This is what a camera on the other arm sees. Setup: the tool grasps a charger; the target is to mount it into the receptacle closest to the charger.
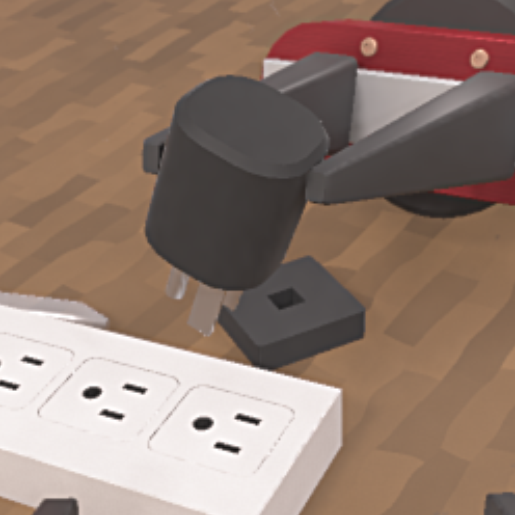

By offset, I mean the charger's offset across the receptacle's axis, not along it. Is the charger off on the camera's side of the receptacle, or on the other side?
the camera's side
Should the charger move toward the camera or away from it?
away
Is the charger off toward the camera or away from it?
toward
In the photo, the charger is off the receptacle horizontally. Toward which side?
The left side
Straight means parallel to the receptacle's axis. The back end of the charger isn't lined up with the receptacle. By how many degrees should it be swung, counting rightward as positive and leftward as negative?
-19°
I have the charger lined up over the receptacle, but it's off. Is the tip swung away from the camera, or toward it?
Away from the camera.
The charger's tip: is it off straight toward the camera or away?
Away, by 10°.
